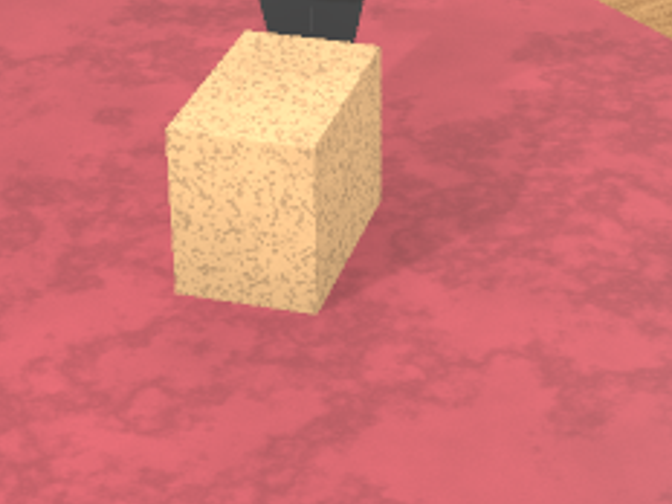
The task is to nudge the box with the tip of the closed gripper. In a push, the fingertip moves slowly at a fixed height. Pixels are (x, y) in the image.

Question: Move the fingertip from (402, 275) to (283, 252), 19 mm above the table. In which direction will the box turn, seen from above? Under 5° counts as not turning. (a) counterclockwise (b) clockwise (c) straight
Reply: b
